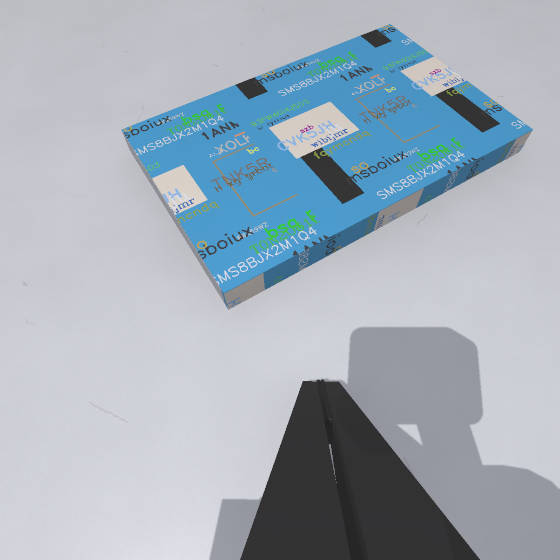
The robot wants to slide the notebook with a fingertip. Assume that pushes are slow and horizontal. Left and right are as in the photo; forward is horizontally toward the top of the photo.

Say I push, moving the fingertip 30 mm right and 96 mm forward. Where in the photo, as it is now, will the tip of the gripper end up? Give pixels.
(380, 162)

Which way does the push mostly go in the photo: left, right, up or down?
up

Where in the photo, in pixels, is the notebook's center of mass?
(323, 141)

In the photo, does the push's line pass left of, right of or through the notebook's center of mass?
Right of it

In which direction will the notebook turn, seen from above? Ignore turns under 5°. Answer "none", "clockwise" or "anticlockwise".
anticlockwise
